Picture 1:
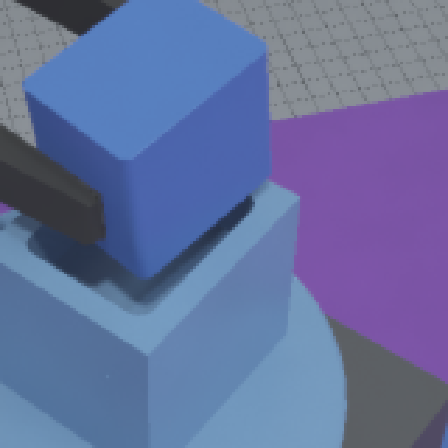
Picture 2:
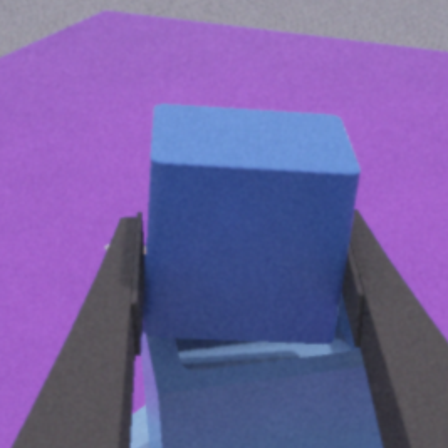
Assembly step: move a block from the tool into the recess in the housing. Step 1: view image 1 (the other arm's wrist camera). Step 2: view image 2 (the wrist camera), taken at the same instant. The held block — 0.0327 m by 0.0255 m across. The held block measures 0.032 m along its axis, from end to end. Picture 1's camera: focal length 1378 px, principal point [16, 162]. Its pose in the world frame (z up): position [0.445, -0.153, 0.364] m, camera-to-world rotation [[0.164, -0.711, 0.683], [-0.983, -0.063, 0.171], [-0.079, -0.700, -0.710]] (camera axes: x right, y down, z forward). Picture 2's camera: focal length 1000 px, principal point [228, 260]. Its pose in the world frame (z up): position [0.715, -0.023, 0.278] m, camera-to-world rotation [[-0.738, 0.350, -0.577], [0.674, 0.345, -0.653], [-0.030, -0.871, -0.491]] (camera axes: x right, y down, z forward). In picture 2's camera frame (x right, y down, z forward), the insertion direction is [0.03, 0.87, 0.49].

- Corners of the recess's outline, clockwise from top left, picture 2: [163, 290], [338, 269], [382, 346], [183, 372]
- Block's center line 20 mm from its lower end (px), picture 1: [150, 113]
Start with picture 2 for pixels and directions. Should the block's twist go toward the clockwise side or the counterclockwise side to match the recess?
counterclockwise
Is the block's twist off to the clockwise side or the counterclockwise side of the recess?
clockwise
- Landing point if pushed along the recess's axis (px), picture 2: [236, 321]
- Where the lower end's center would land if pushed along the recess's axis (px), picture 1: [160, 204]
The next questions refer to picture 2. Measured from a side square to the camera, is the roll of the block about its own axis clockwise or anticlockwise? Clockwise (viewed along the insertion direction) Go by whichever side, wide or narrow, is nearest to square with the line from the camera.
Anticlockwise
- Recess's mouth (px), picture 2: [267, 317]
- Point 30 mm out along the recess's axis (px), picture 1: [138, 100]
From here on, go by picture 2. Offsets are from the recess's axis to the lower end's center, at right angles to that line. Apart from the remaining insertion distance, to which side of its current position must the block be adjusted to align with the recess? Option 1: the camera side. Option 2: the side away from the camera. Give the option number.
2
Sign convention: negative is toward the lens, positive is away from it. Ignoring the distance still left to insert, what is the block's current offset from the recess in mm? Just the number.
-1.2
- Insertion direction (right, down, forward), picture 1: [0.08, 0.70, 0.71]
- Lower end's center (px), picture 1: [160, 188]
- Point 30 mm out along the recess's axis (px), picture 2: [265, 166]
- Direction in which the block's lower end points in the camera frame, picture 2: [-0.08, 0.87, 0.48]
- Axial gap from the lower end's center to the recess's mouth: 4.1 mm
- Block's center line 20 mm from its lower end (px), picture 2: [245, 201]
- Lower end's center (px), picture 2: [235, 301]
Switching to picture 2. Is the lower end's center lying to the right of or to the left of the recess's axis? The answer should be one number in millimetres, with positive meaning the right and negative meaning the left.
-5.7
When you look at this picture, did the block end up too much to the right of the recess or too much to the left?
left
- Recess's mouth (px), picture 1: [141, 223]
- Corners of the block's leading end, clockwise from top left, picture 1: [45, 204], [174, 102], [276, 171], [144, 283]
